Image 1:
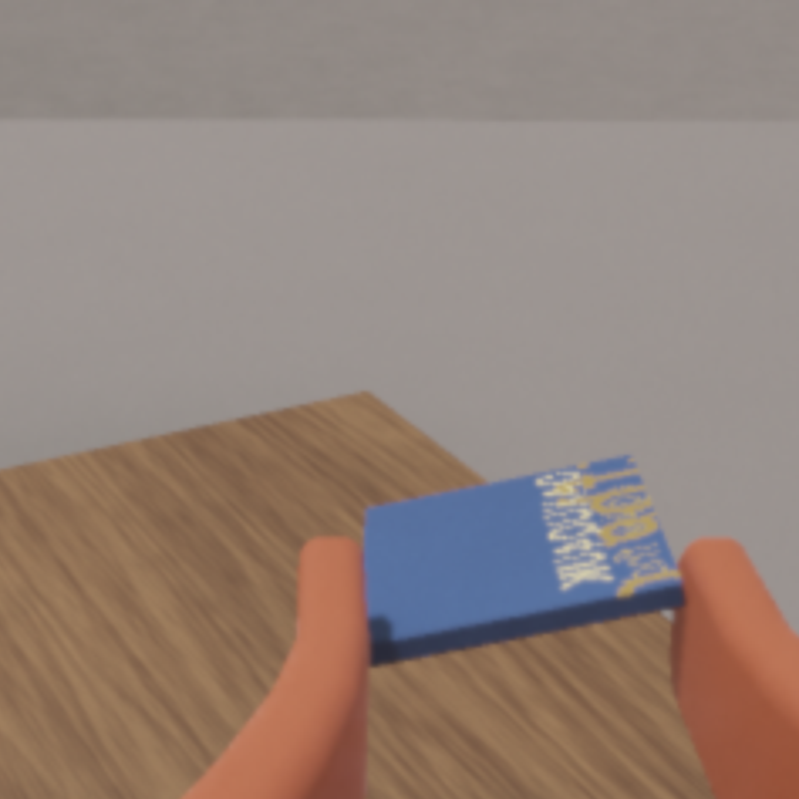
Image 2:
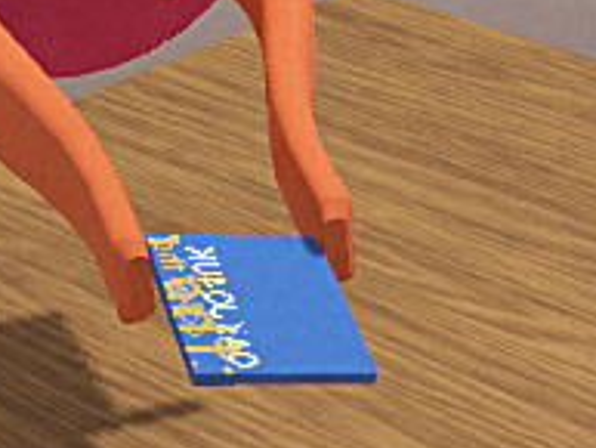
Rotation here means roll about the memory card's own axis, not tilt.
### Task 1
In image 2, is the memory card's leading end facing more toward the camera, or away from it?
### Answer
Toward
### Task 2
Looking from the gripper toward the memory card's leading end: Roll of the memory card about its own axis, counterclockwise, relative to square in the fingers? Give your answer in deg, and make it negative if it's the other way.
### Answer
13
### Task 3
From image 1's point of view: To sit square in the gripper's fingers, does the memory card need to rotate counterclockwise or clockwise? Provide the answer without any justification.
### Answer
Clockwise
